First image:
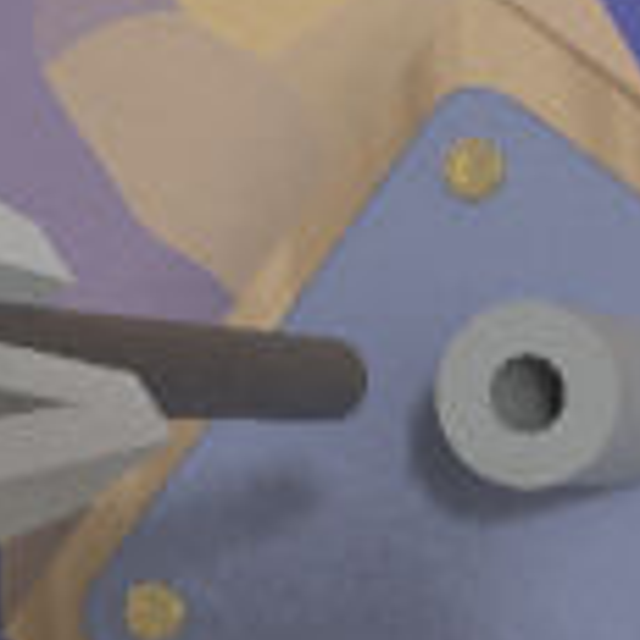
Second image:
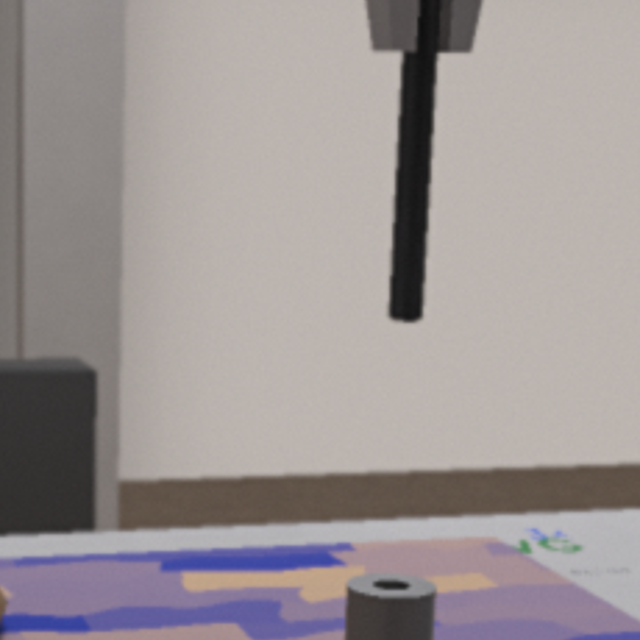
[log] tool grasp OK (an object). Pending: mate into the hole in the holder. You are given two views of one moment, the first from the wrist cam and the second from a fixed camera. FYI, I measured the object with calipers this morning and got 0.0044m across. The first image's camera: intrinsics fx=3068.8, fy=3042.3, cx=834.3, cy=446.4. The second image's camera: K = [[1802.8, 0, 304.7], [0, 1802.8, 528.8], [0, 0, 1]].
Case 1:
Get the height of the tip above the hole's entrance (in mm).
34.4 mm
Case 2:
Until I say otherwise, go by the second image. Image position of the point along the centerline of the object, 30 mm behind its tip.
(418, 74)
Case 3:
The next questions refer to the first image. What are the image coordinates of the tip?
(330, 380)
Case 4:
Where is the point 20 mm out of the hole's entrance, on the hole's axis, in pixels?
(423, 386)
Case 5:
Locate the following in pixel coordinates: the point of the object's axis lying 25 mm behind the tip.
(129, 366)
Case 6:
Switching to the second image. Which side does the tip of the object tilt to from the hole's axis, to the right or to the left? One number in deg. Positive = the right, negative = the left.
0
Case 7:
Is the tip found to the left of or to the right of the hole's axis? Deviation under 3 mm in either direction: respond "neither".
neither
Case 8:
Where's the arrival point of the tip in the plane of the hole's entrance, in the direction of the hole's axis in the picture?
(391, 585)
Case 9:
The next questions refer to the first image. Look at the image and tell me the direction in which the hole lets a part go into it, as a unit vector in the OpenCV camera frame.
[0.19, 0.00, 0.98]
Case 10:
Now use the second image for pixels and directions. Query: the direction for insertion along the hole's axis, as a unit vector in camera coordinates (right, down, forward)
[-0.04, 0.97, 0.24]
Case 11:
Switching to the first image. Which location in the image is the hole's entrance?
(527, 393)
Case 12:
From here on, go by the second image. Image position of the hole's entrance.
(391, 585)
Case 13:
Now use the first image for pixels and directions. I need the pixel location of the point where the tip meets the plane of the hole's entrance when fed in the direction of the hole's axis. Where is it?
(526, 393)
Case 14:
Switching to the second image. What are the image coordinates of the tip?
(405, 320)
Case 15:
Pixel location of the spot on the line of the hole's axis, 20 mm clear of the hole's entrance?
(399, 433)
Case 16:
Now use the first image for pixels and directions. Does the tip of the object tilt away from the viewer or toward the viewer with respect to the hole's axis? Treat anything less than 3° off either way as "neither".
neither
